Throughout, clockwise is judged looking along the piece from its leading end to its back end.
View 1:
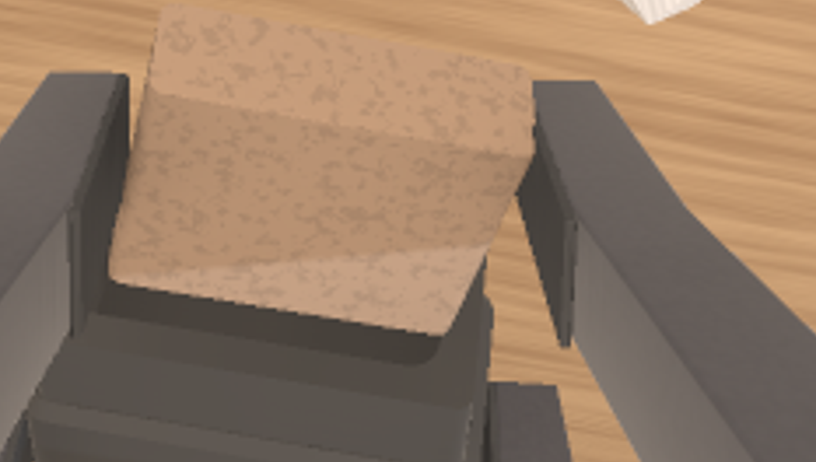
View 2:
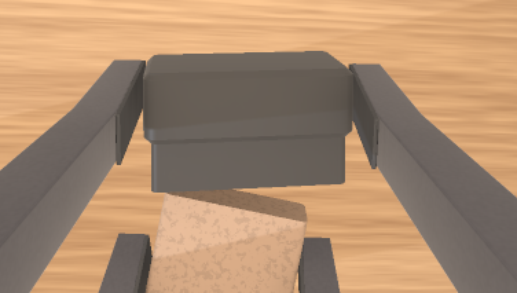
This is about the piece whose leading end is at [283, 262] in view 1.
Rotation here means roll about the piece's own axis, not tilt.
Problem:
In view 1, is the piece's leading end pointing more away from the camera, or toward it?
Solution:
Away

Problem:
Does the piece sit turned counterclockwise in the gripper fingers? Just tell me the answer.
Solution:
Yes
